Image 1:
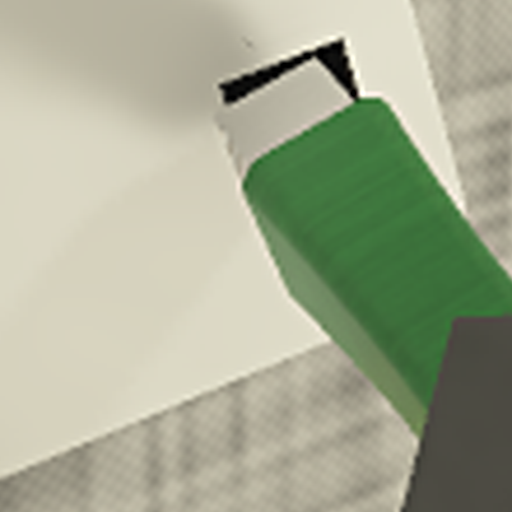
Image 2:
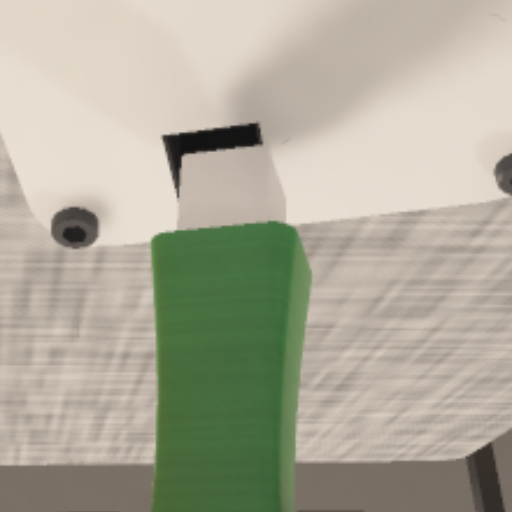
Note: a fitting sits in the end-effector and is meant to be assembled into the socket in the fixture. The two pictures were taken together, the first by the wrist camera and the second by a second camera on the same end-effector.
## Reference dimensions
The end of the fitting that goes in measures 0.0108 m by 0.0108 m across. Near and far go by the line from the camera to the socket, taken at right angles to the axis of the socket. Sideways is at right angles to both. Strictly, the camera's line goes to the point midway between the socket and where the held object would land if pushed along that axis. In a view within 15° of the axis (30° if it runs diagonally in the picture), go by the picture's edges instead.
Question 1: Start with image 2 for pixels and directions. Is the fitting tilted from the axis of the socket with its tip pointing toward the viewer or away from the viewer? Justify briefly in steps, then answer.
If it were straight, the fitting would be seen about 45° from end-on
It's seen about 54° from end-on
Its rear end leans 54 - 45 = 9° away from the viewer, so its tip points toward the viewer
Final answer: Toward

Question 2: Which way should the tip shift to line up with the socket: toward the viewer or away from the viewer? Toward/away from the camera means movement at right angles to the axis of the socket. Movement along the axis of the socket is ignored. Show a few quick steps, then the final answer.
Image 2: tip at (234, 174), socket at (217, 163)
Image 1: tip at (280, 127), socket at (298, 115)
Let g be the gap along the axis, d the offset away from image 2's camera, and s the offset to the right in image 2
s ≈ 2.1 mm
In image 2 it looks 1.4 mm out along the axis: 0.7 g + 0.71 d - 0.01 s = 1.4
In image 1 it looks -1.9 mm across the axis (right is positive): 0.96 d + 0.27 s = -1.9
Solving: g = 4.6 mm, d = -2.6 mm
Final answer: Away

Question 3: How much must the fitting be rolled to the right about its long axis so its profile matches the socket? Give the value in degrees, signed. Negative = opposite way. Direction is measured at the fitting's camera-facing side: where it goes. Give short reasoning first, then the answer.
Across its tip, its midline runs from (195, 178) to (274, 169)
Matched to the socket, that would run from (194, 176) to (275, 171)
So it's rolled about 5° to the left
Final answer: 5

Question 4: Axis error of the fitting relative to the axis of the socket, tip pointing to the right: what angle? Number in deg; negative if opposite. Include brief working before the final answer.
Tip at (234, 174)
30 mm back along its center line: (227, 391)
If it were straight, that would be at (247, 370)
The difference has a component of 20.7 px to the left
At about 9.23 px/mm, that's 20.7 / 9.23 = 2.2 mm
Its rear end leans asin(2.2 / 30) = 4° that way, so its tip points to the right
Final answer: 4

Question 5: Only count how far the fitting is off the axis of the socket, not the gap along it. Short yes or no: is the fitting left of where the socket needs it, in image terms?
No

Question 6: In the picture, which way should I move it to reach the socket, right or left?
left

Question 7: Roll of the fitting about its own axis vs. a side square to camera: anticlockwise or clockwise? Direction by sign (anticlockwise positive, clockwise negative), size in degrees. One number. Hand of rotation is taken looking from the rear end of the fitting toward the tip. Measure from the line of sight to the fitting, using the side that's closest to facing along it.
14
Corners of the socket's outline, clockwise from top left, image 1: (225, 87), (339, 43), (367, 141), (257, 185)
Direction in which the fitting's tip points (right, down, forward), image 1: [-0.45, -0.37, 0.81]
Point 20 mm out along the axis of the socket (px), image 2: (223, 281)
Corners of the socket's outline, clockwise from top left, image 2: (166, 137), (255, 125), (266, 188), (181, 198)
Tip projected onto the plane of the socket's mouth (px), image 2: (232, 148)
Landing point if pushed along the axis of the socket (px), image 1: (268, 103)

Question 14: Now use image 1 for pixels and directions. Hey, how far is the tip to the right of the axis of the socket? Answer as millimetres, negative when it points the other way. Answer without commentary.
-2.0

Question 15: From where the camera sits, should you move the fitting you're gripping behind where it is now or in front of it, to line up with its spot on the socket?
Behind

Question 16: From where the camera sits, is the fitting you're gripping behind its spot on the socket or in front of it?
In front
